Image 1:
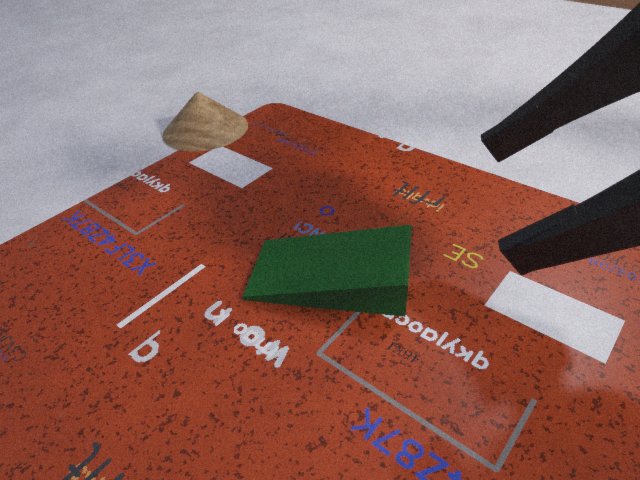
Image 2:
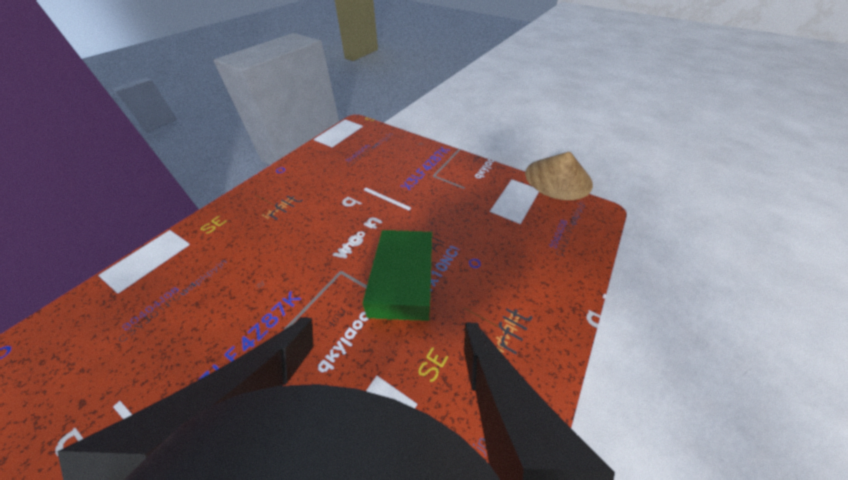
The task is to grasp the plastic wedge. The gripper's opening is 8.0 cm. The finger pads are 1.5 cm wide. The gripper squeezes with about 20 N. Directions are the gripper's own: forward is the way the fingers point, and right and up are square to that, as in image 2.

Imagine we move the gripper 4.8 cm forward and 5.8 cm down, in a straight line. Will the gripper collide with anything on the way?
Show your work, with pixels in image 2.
Path of the gripper's tip: (388, 335) to (397, 377)
Height above the table: 6.3 cm to -1.3 cm
After 5.7 cm, a finger hits the table at (456, 383).
Answer: Yes

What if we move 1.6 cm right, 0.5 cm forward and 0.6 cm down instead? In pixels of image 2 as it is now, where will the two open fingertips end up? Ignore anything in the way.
(346, 339) and (492, 344)

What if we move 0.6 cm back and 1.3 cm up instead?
(307, 314) and (466, 319)

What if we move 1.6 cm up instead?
(312, 304) and (465, 308)
